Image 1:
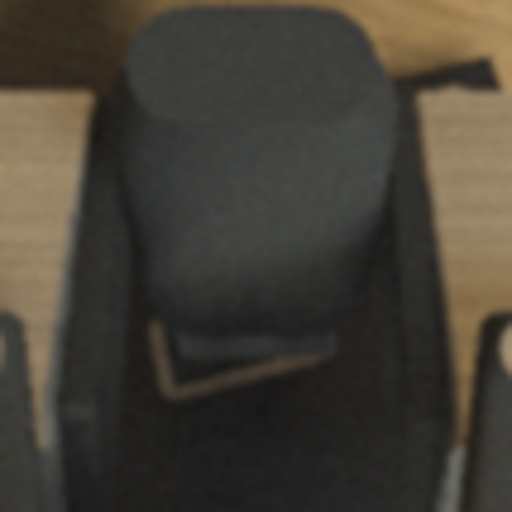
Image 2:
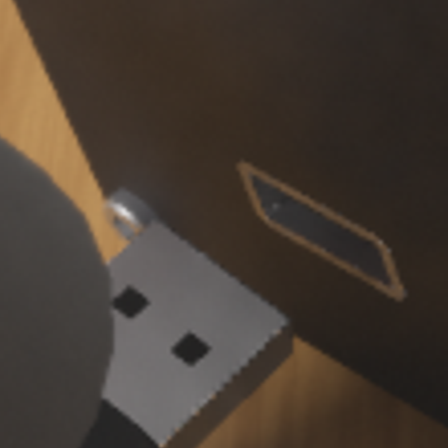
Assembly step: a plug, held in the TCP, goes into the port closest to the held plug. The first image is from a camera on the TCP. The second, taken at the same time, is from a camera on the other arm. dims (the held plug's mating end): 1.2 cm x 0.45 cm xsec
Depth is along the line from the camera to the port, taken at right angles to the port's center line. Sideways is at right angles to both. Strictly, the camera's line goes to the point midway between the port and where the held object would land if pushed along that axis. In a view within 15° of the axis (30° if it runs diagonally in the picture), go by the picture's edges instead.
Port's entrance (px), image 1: (240, 337)
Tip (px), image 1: (255, 327)
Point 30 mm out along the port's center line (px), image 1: (235, 206)
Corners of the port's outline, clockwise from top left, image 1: (161, 328), (304, 289), (319, 347), (173, 388)
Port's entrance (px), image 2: (320, 229)
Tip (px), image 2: (226, 283)
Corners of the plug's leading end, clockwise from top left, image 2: (156, 215), (292, 318), (296, 351), (162, 250)
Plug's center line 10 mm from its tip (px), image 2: (114, 389)
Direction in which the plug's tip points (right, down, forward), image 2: [0.58, -0.62, 0.53]
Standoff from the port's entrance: 7 mm
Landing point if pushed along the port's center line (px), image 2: (305, 208)
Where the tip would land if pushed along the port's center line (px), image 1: (255, 355)
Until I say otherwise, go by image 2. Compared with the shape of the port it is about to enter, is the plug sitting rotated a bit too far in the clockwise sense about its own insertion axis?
Yes
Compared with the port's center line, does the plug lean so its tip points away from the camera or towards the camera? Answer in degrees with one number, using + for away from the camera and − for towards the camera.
0.0
